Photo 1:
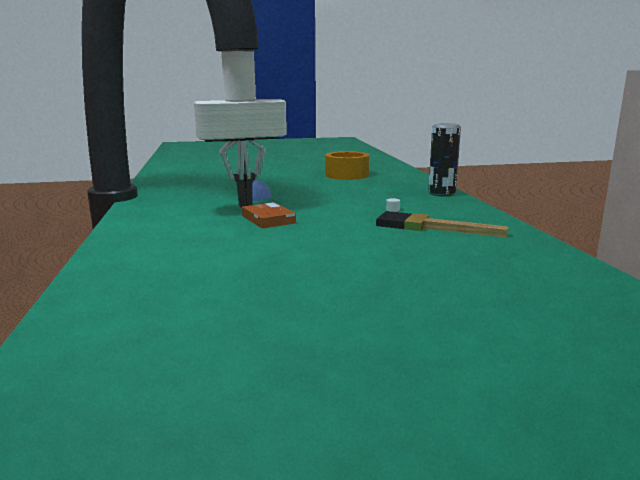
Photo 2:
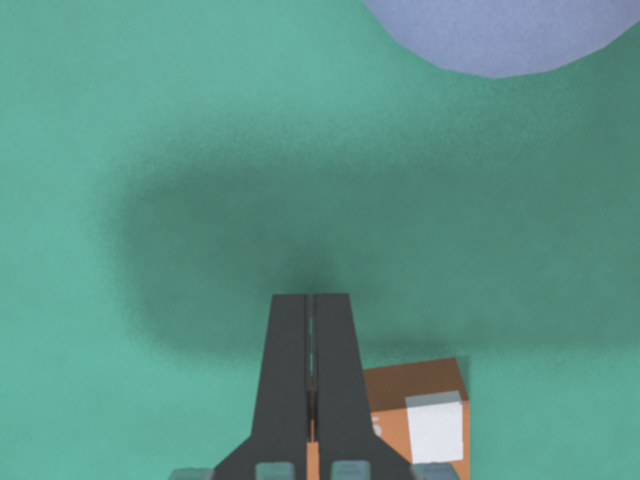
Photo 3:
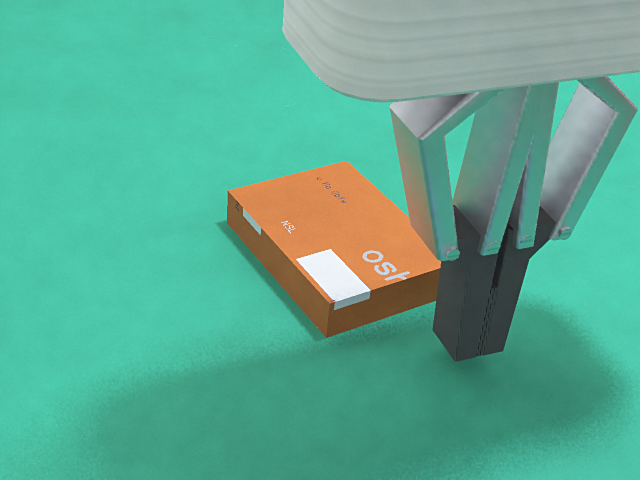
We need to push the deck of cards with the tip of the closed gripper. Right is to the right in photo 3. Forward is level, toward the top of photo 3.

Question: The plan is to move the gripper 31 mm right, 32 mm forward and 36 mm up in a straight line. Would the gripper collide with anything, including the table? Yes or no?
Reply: No
